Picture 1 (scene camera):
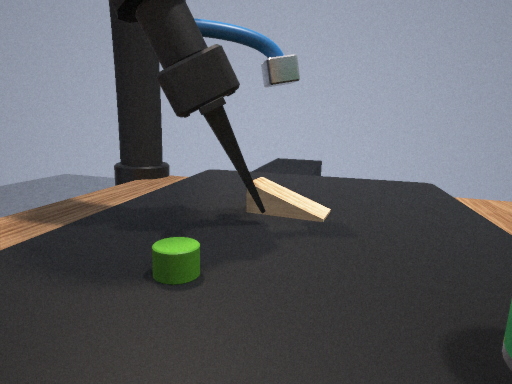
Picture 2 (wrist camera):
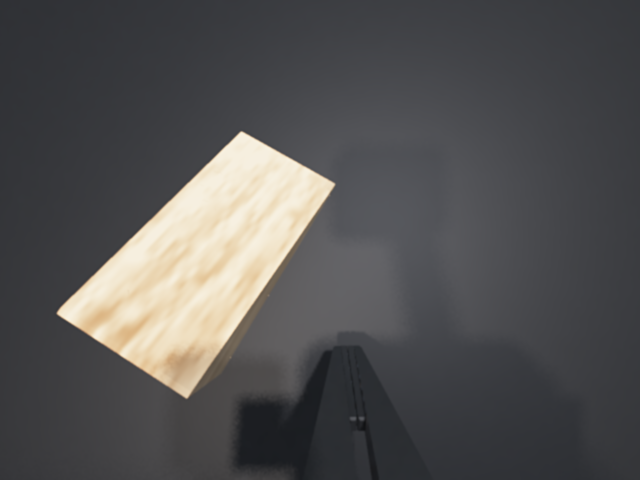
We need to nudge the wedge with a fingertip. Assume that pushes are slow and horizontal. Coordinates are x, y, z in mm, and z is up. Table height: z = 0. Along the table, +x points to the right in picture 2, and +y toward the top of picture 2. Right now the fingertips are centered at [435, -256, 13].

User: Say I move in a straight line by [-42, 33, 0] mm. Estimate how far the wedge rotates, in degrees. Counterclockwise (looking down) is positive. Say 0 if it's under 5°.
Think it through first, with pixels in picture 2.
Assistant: The push goes from [346, 350] to [229, 254].
In picture 2, it goes mostly left.
The center of mass is at [207, 268].
The push's line passes above the center of mass.
Pushing left, above the center of mass, turns it counterclockwise.
Answer: 17

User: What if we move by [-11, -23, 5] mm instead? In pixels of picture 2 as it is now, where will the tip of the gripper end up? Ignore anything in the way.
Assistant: [312, 428]

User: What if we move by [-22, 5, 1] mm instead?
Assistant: [281, 336]
